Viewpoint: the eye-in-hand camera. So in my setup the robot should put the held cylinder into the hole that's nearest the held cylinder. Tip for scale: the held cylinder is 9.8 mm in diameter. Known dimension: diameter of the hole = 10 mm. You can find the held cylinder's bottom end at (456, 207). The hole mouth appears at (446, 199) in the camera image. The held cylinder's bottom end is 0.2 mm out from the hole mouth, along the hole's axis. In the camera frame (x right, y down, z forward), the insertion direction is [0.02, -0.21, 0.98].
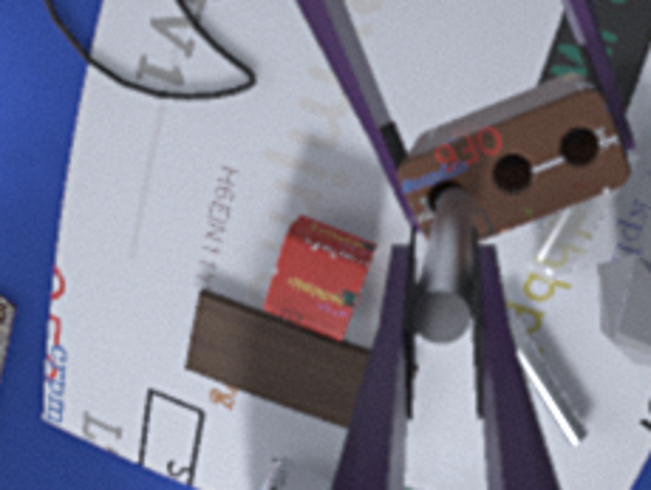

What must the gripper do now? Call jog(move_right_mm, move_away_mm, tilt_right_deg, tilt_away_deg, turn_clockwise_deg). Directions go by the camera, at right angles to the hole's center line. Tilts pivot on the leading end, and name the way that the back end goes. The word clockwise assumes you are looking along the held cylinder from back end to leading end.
jog(-2.8, -1.4, -1, 0, 0)

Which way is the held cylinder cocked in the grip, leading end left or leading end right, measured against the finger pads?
right
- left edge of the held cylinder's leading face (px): (437, 203)
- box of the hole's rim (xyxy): [426, 179, 467, 218]
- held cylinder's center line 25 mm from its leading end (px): (451, 239)
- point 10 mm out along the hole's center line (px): (443, 210)
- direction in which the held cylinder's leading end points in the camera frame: [0.00, -0.22, 0.98]
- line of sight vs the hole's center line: 16°
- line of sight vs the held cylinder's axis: 16°
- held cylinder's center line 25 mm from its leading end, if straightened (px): (449, 239)
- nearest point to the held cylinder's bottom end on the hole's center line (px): (446, 199)
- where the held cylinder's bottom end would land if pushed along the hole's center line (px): (456, 207)
